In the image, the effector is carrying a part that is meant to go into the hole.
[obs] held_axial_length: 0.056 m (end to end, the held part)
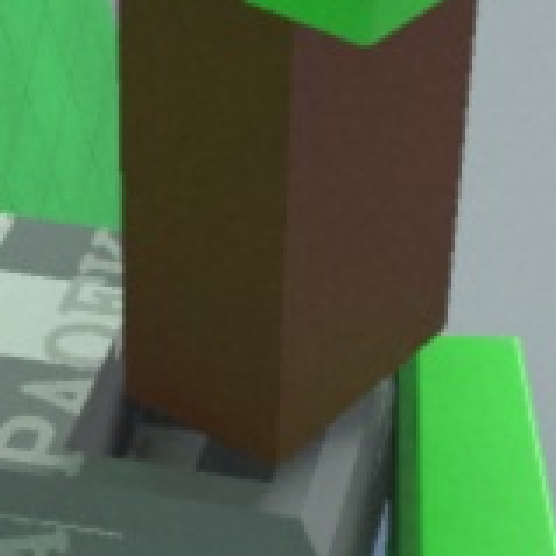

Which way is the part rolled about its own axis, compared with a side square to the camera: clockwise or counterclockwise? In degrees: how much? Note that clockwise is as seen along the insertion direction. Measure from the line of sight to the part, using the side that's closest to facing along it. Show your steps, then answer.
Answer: Across its tip, its midline runs from (216, 327) to (365, 396)
Square to the camera, that would run from (196, 357) to (381, 364)
So it's rolled about 35° clockwise
Answer: clockwise, 35°
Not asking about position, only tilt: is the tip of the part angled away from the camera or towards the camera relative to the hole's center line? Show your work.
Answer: Tip at (289, 360)
10 mm back along its center line: (295, 201)
If it were straight, that would be at (293, 207)
The difference has a component of 6.1 px away from the camera
At about 11.45 px/mm, that's 6.1 / 11.45 = 0.5 mm
Its tail end leans asin(0.5 / 10) = 3° that way, so its tip points towards the camera
Answer: towards
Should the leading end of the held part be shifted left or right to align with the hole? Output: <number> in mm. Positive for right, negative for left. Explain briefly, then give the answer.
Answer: Tip at (289, 360), hole at (206, 365)
Gap along the axis ≈ 0.7 mm
Pushed straight in, it lands at (289, 370)
Its miss has a component of 82.7 px right
Scale that way ≈ 18.58 px/mm
Offset = 82.7 / 18.58 = 4.5 mm
Answer: -4.5
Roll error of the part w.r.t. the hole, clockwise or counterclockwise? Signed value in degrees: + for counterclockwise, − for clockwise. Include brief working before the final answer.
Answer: Across its tip, its midline runs from (216, 327) to (365, 396)
Matched to the hole, that would run from (199, 346) to (380, 375)
So it's rolled about 24° clockwise
Answer: -24
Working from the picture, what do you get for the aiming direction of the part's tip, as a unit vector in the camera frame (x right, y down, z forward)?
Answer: [-0.05, 0.78, 0.62]
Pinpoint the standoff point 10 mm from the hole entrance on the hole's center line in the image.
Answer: (205, 213)
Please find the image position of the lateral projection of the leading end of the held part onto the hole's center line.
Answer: (206, 355)
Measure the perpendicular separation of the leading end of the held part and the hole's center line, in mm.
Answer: 4.5 mm
